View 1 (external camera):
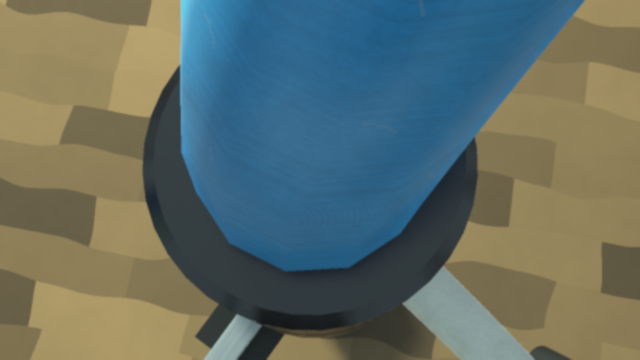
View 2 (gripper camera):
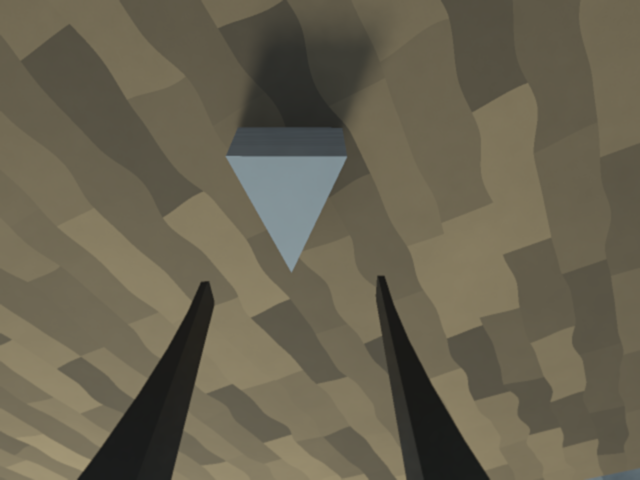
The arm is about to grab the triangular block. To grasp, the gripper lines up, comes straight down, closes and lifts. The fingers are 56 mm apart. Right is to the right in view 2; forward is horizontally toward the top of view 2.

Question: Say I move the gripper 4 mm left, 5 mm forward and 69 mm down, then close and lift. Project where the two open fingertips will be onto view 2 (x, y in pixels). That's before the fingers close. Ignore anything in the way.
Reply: [232, 181] and [350, 177]

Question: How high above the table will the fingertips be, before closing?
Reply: 13 mm

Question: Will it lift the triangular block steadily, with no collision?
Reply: Yes

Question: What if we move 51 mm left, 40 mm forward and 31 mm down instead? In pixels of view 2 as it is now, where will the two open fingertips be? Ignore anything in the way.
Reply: [62, 145] and [225, 139]

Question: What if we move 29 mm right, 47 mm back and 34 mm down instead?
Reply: [301, 313] and [418, 309]

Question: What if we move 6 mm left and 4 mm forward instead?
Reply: [192, 282] and [359, 276]

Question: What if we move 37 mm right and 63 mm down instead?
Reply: [317, 197] and [436, 193]

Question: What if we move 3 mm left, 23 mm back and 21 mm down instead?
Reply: [224, 296] and [358, 291]

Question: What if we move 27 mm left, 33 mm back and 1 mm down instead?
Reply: [156, 352] and [299, 347]

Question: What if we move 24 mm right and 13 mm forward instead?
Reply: [279, 260] and [454, 254]

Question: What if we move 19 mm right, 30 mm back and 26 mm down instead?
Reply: [277, 299] and [404, 295]
